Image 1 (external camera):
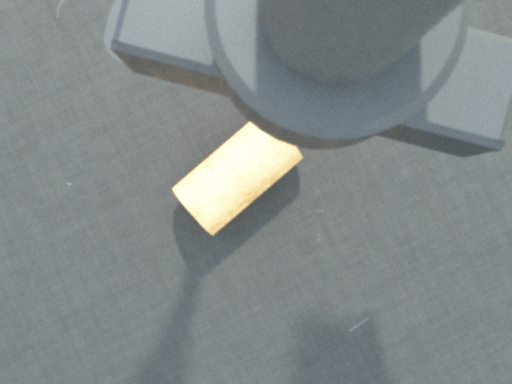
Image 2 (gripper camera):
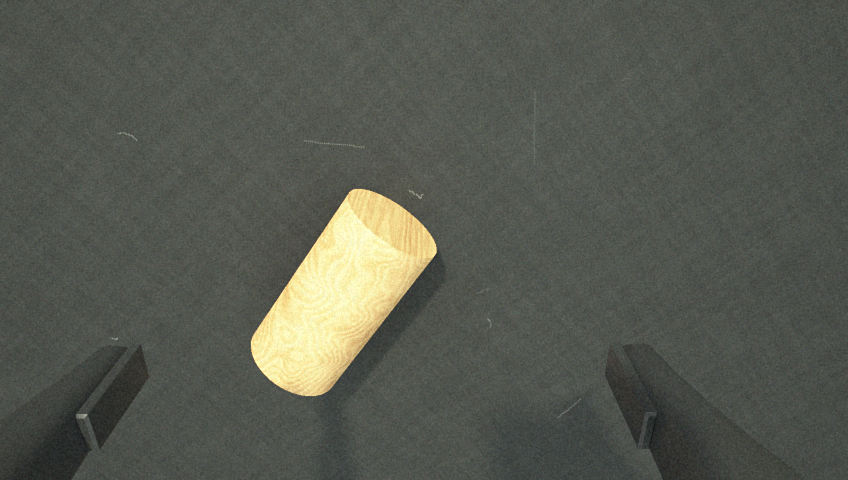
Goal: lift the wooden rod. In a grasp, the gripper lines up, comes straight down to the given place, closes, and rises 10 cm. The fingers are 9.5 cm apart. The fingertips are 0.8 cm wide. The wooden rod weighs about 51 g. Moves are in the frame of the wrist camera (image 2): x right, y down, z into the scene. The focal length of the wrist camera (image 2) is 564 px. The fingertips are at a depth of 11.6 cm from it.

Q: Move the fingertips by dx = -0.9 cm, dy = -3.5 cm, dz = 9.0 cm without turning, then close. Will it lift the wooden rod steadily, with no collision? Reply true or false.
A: false

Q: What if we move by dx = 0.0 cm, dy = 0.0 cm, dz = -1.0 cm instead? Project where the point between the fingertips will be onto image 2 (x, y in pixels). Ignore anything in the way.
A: (371, 370)

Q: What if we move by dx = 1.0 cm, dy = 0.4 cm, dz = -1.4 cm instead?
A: (427, 398)

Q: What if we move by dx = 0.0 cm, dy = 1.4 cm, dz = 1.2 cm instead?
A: (380, 409)

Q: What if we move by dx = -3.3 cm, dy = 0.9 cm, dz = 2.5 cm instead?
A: (254, 373)

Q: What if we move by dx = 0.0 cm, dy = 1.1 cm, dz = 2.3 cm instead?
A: (384, 381)

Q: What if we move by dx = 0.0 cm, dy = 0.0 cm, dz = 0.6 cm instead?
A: (378, 353)

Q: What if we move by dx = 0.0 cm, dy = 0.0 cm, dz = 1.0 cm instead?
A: (378, 349)
